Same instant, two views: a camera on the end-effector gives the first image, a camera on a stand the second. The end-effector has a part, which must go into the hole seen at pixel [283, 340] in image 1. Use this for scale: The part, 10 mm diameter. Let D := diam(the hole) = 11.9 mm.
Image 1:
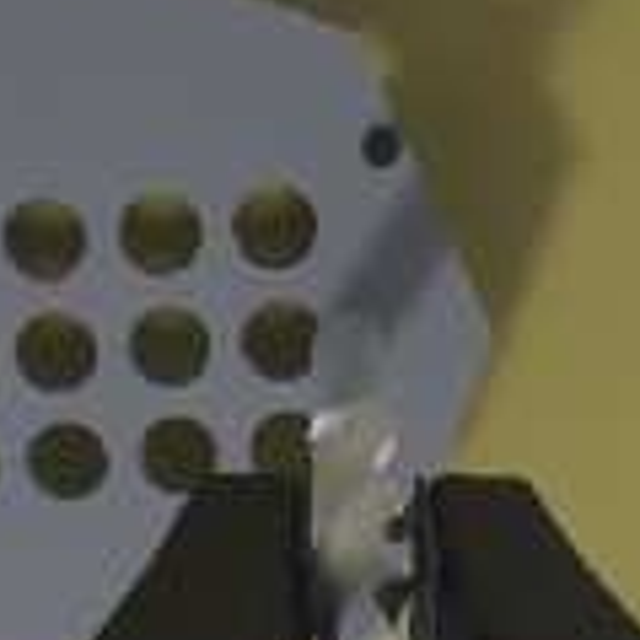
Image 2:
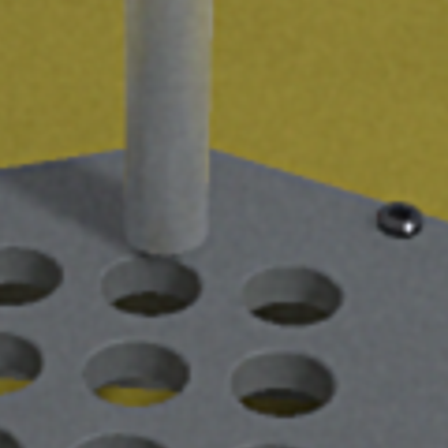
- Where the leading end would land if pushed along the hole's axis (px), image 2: (165, 238)
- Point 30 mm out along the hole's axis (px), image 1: (277, 391)
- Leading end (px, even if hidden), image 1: (347, 342)
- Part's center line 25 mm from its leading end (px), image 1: (350, 384)
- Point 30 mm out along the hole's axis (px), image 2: (153, 68)
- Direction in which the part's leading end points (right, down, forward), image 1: [0.00, -0.29, 0.96]
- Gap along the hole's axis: 0.1 mm

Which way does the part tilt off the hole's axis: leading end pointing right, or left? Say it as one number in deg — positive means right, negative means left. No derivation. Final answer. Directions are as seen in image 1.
0
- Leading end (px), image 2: (165, 237)
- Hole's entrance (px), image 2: (150, 284)
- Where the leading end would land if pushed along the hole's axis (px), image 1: (347, 342)

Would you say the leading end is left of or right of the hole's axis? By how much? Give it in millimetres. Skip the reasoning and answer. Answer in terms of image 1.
9.4 mm right

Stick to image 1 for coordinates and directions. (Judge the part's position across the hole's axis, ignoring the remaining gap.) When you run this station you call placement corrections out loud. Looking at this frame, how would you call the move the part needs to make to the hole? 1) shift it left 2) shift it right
1
